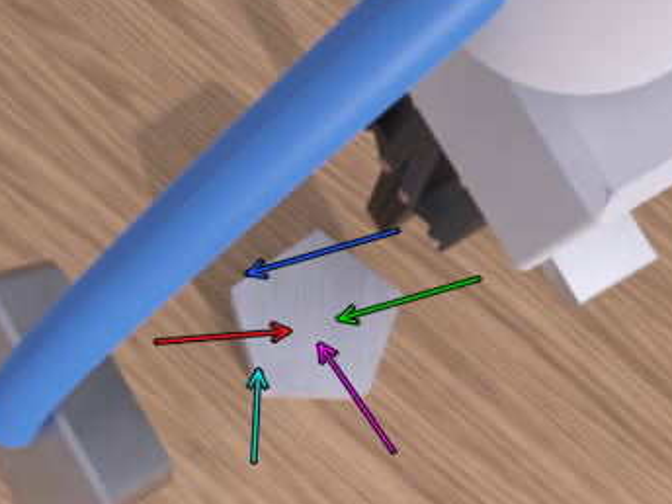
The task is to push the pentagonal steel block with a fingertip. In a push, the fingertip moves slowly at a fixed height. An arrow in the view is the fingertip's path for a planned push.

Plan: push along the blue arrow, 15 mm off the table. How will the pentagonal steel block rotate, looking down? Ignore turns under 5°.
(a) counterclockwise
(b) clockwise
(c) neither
a

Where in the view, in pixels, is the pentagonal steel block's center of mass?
(311, 326)

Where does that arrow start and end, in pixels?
From (397, 230) to (248, 273)
